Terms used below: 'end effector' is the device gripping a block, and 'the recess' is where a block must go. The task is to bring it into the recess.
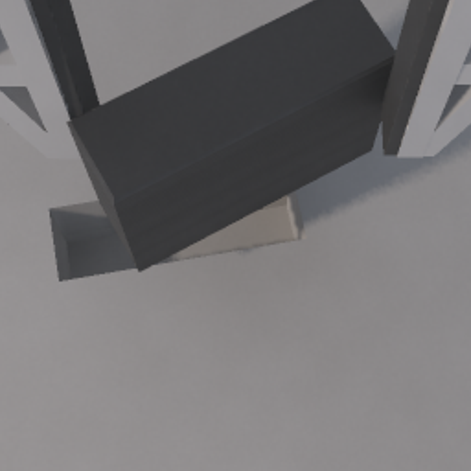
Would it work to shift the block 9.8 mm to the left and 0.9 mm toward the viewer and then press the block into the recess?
Not yet. Swing the block's rear end 2° away from the viewer, pivoting on its lower end. Turn it 19° clockwise, as seen from its rear end. Then make that move, and guide it straight in.
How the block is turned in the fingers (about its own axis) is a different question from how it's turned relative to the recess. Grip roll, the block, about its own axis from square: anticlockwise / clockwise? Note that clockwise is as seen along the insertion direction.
anticlockwise
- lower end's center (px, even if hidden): (237, 178)
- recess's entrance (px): (177, 223)
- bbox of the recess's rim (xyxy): [48, 168, 306, 281]
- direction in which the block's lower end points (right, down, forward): [-0.01, 0.22, 0.98]
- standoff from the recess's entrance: 10.6 mm
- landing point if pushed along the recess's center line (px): (238, 212)
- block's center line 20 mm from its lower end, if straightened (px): (235, 93)
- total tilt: 2°
